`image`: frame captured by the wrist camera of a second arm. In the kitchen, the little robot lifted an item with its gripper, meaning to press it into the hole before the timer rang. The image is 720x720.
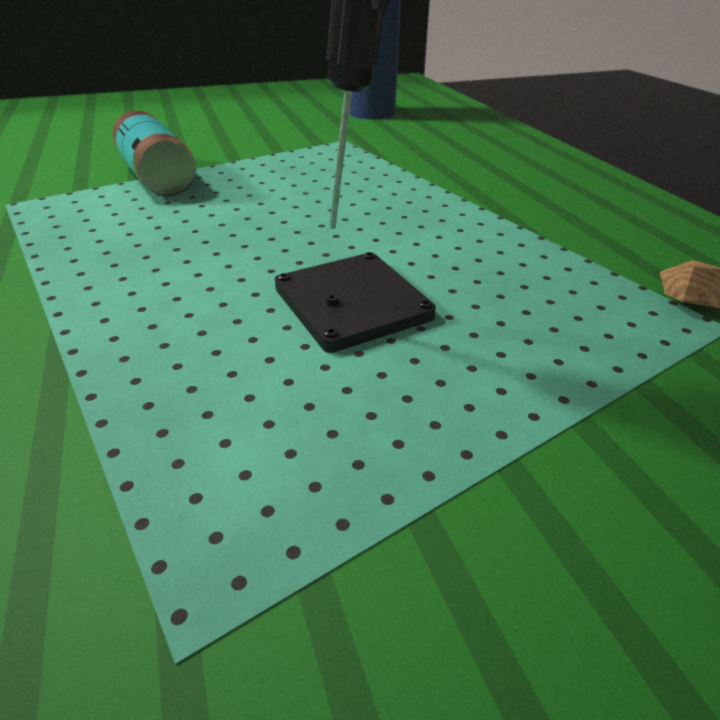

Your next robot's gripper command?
Tilt the item's back end 8° left, pivoting on its lower end. Roll it 2° clockwise, as seen from its back end. Move the item 0.001 m left and 0.003 m to the near side. Then push it straight in.
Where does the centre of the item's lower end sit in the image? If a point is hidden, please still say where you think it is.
(332, 227)
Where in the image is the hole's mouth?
(332, 296)
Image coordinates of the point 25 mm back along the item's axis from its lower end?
(337, 179)
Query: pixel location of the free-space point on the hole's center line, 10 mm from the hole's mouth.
(331, 281)
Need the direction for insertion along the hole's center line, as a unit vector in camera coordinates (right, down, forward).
[-0.01, 0.79, 0.62]
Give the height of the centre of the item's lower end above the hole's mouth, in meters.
0.040
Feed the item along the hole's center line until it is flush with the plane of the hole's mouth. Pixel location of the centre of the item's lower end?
(334, 294)
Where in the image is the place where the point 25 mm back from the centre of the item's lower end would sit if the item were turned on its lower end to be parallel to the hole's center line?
(331, 179)
